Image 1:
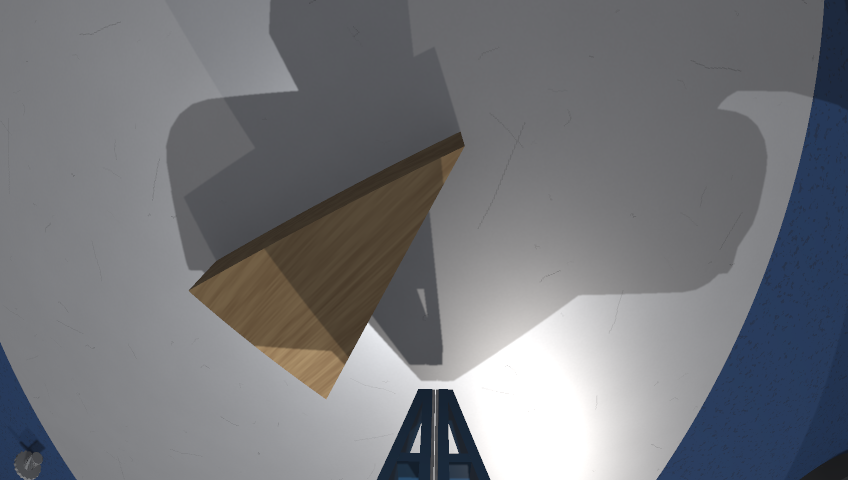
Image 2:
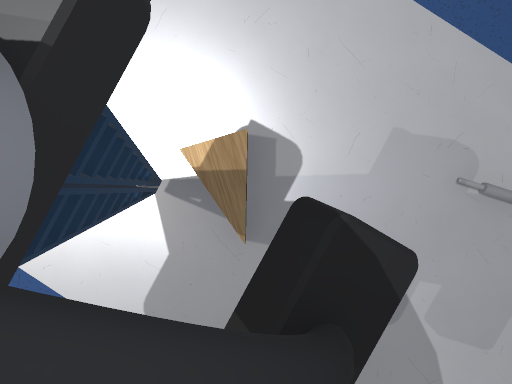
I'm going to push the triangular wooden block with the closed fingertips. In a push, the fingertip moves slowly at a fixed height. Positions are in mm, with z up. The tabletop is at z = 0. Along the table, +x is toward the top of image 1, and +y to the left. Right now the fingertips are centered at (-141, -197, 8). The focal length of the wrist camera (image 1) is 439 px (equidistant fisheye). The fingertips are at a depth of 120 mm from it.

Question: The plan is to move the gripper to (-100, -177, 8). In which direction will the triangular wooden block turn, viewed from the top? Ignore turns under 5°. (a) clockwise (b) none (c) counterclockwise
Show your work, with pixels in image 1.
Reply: The push goes from (435, 397) to (352, 271).
In image 1, it goes mostly up.
The center of mass is at (319, 277).
The push's line passes right of the center of mass.
Pushing up, right of the center of mass, turns it counterclockwise.
Answer: c
